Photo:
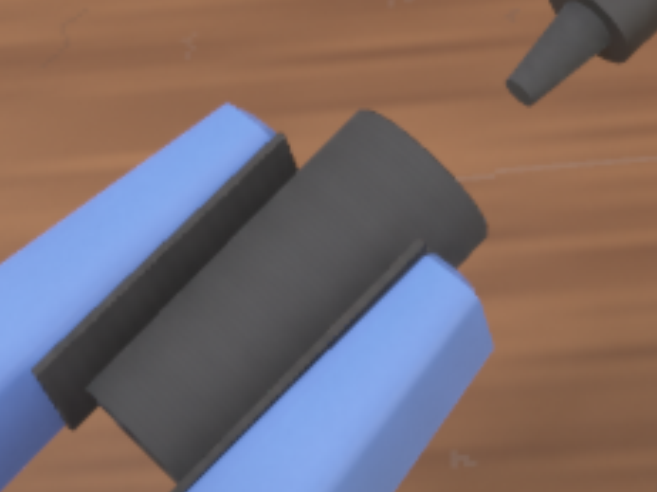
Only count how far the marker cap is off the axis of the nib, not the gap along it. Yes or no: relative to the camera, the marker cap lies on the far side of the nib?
No
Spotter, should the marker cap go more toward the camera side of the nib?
No
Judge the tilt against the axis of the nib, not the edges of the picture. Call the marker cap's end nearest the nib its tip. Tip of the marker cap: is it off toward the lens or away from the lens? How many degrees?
Toward the lens, 5°
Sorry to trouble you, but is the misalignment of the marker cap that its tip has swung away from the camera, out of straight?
No
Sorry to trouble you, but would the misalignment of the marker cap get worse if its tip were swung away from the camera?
No
